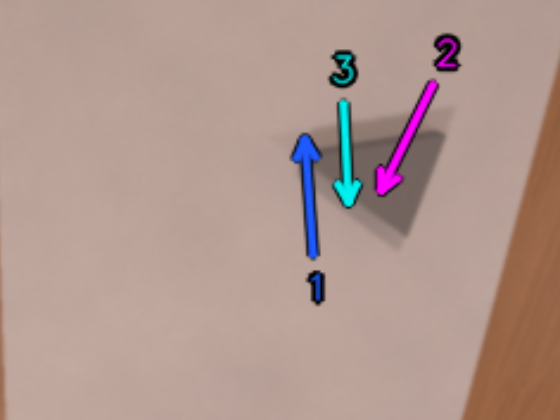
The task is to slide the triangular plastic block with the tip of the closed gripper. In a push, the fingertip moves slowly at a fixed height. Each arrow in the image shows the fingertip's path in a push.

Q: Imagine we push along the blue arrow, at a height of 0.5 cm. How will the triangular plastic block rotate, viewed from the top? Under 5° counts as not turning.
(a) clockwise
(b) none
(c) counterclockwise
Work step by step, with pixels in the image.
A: The push goes from [313, 254] to [304, 139].
In the image, it goes mostly up.
The center of mass is at [380, 174].
The push's line passes left of the center of mass.
Pushing up, left of the center of mass, turns it clockwise.
Answer: a
